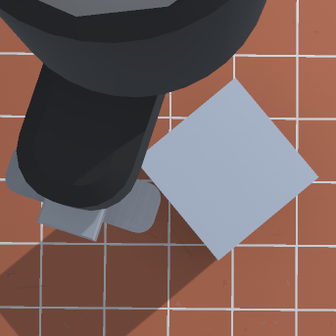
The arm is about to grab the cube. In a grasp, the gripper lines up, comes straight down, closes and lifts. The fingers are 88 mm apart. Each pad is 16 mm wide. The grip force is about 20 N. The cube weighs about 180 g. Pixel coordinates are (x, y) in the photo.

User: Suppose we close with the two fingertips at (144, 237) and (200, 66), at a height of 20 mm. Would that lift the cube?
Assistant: No.
